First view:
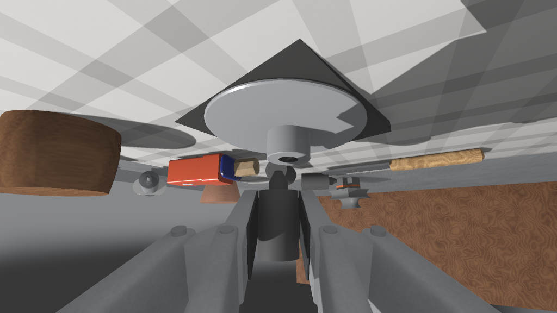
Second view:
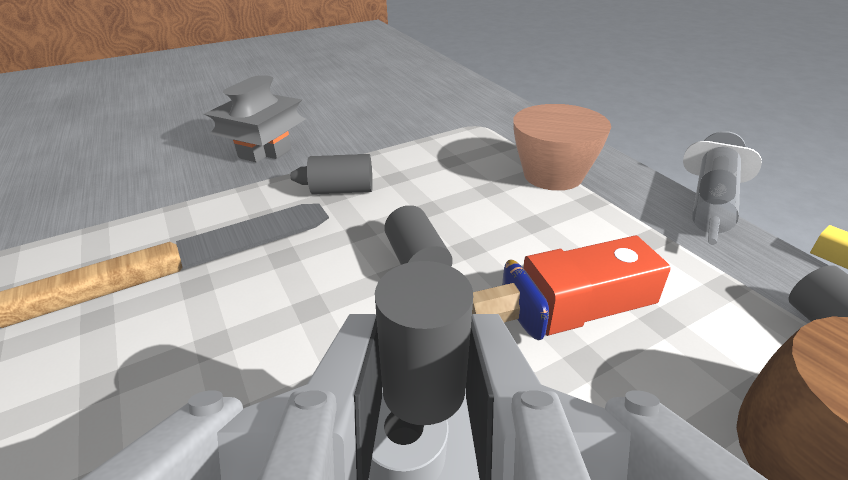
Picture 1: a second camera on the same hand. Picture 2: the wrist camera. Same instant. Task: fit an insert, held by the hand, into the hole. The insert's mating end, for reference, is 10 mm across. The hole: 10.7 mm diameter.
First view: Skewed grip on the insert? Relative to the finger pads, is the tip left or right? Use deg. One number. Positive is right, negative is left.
0
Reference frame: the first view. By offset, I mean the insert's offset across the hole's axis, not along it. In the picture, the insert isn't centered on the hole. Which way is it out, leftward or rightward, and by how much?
Leftward, 5.2 mm
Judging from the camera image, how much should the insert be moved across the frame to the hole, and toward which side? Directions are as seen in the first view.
5.2 mm toward the right
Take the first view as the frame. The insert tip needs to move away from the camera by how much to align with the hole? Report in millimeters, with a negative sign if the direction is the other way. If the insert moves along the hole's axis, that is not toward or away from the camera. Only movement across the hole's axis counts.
0.2
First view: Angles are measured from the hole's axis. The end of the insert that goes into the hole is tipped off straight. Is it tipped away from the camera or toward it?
toward
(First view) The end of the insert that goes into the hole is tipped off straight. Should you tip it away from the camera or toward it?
away
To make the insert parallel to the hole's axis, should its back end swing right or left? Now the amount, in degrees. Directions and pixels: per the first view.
left, 1°
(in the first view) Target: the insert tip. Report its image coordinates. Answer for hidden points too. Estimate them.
[278, 171]
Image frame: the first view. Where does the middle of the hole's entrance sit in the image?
[288, 159]
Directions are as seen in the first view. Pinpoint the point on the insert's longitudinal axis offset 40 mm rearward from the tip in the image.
[278, 251]
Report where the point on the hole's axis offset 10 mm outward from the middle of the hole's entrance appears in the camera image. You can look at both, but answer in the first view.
[288, 177]
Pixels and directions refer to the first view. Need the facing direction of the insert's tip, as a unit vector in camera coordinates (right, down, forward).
[0.00, -0.97, 0.25]
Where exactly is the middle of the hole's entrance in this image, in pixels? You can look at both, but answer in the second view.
[403, 425]
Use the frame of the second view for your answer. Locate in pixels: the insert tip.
[424, 413]
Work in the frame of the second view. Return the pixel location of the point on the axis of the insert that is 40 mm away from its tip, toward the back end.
[424, 301]
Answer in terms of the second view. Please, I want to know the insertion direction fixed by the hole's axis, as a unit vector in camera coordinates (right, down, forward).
[-0.03, 0.76, 0.65]
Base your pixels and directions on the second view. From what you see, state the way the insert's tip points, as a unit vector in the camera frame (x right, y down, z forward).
[0.00, 0.80, 0.60]
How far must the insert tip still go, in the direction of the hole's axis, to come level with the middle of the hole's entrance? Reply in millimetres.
6.7 mm
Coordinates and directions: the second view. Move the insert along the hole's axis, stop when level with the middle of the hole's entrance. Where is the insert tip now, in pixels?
[423, 426]
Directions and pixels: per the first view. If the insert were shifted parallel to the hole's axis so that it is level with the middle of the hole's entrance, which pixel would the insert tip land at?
[278, 159]
